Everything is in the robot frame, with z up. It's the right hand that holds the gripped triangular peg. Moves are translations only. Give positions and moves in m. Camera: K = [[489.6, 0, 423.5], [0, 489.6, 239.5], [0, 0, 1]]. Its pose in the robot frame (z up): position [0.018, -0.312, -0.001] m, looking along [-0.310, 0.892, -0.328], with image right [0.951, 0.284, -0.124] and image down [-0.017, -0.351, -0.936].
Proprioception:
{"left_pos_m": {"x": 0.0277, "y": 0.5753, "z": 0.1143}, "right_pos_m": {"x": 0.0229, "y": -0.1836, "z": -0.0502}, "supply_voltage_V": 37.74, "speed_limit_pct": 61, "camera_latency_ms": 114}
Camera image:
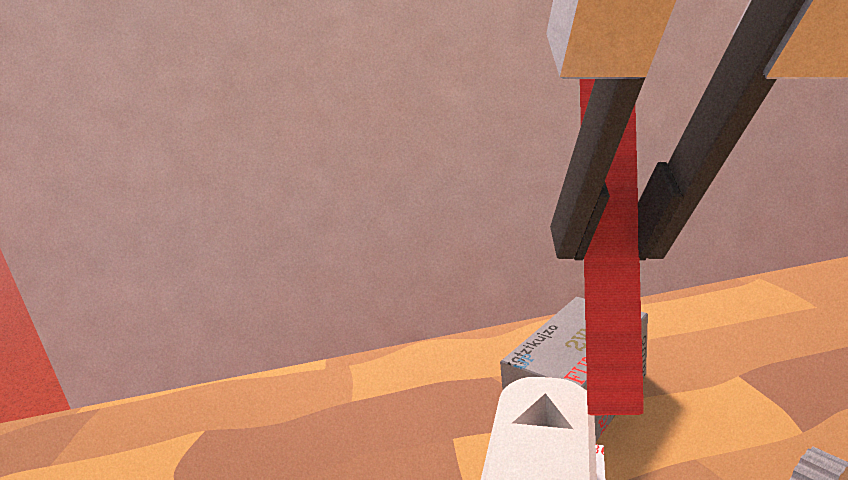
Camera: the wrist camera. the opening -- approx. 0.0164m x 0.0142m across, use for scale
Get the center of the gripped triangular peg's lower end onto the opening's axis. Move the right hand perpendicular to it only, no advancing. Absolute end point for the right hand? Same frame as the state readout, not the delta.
{"x": 0.0057, "y": -0.1819, "z": -0.0502}

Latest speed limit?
61%

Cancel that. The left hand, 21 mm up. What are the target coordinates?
{"x": 0.0277, "y": 0.5753, "z": 0.1353}
